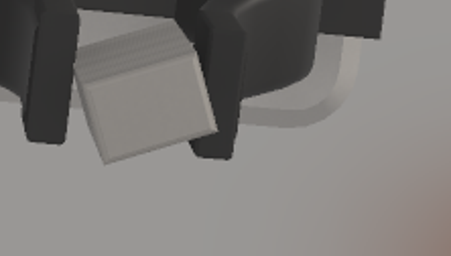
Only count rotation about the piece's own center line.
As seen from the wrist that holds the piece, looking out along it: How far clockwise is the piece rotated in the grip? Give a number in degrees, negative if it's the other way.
+22
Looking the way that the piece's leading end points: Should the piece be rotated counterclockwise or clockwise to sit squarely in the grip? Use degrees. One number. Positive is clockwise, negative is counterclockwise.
-22
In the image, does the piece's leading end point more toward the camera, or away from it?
Toward
